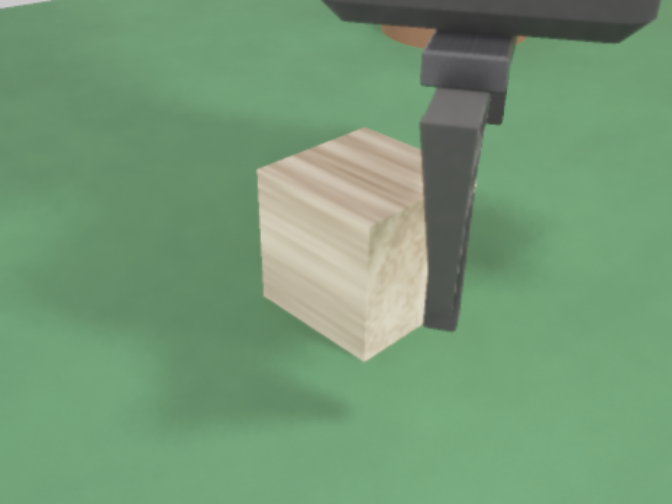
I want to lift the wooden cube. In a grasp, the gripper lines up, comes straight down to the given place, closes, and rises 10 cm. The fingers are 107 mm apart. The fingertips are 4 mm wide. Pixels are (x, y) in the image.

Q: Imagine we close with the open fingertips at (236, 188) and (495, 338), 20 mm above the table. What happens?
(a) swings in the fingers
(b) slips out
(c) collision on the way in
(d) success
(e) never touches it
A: d
